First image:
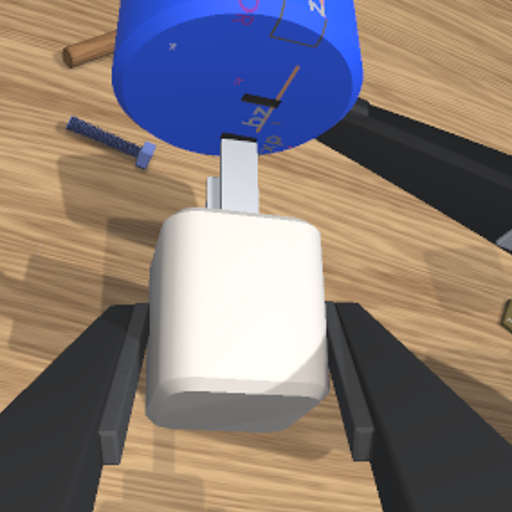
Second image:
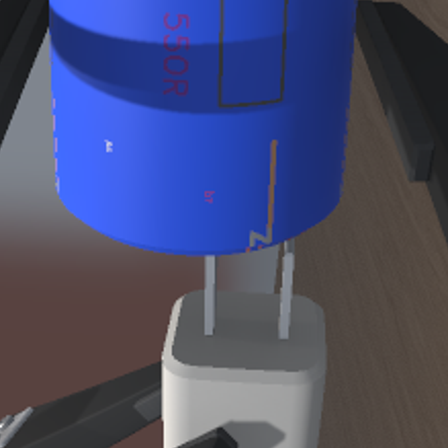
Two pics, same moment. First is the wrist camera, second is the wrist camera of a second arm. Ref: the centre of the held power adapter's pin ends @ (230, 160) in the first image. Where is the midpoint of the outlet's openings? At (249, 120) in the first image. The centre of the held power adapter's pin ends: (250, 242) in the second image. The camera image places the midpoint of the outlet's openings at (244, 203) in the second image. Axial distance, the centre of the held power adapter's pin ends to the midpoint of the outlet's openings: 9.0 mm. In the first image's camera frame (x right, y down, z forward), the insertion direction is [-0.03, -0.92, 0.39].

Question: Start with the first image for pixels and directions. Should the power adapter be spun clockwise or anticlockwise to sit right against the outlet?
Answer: clockwise

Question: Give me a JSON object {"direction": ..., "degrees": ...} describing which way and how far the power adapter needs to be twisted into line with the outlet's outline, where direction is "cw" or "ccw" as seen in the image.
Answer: {"direction": "cw", "degrees": 5}

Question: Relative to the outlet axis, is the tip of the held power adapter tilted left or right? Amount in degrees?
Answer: 0°
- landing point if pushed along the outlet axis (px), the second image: (252, 193)

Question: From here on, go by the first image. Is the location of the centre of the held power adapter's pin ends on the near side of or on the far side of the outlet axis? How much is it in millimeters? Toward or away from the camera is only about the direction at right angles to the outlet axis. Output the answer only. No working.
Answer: far side, 0.3 mm
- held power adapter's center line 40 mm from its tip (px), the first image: (232, 370)
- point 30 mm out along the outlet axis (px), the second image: (238, 355)
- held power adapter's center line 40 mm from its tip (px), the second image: (242, 422)

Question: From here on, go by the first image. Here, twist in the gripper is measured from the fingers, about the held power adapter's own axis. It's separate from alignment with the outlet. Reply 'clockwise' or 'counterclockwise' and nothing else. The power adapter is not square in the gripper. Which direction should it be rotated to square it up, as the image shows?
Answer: counterclockwise

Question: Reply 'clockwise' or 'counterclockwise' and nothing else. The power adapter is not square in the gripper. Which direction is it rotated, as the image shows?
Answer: clockwise
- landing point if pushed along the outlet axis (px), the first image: (230, 121)
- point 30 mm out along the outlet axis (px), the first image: (252, 262)

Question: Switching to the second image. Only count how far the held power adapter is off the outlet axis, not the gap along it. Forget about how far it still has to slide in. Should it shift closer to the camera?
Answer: Yes
